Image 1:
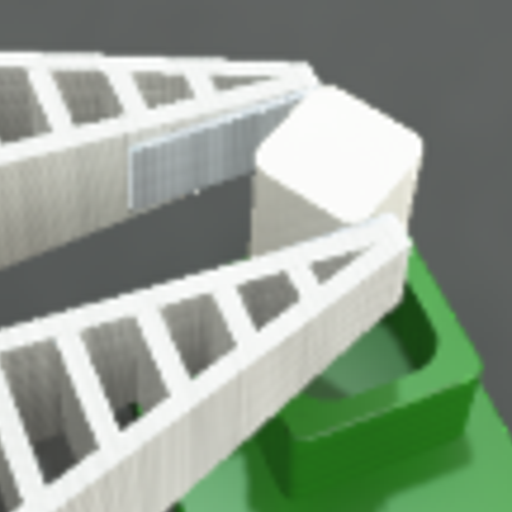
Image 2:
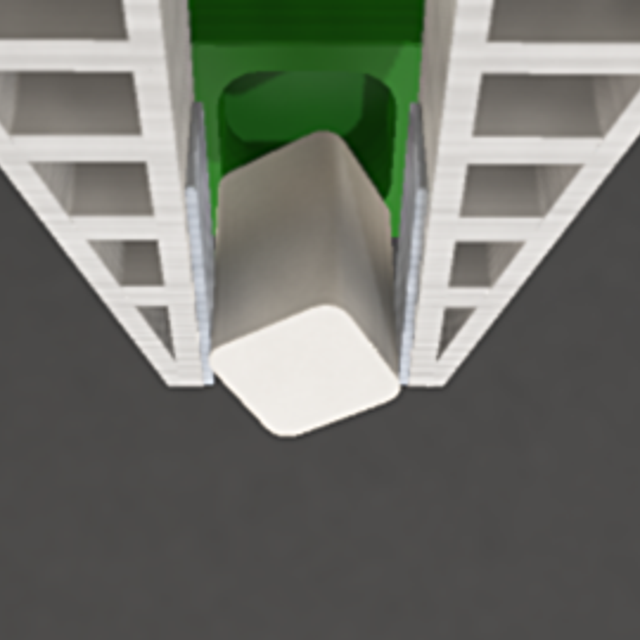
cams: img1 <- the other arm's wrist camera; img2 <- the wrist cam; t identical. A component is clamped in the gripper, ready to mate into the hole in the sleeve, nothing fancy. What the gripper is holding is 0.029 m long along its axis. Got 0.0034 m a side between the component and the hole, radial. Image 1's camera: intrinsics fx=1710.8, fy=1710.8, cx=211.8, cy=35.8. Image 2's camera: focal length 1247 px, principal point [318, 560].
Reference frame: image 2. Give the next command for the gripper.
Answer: Turn the component 30° clockwise, as seen from its back end. Move the component 5.5 mm farther from the camera. Then slide it straight in.
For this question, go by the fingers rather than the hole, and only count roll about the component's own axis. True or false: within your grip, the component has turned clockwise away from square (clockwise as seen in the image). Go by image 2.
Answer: False
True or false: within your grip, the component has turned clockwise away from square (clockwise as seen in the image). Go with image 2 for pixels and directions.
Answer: False
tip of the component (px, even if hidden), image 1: [323, 270]
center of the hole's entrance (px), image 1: [346, 320]
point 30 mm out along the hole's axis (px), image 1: [363, 210]
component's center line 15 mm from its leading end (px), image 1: [331, 213]
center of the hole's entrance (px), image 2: [306, 148]
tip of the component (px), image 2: [305, 203]
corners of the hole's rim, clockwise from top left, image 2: [214, 71], [400, 71], [389, 217], [223, 216]
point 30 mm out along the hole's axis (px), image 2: [307, 302]
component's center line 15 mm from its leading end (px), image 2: [305, 285]
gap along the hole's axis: 17.8 mm
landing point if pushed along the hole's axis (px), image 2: [304, 115]
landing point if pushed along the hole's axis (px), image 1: [315, 333]
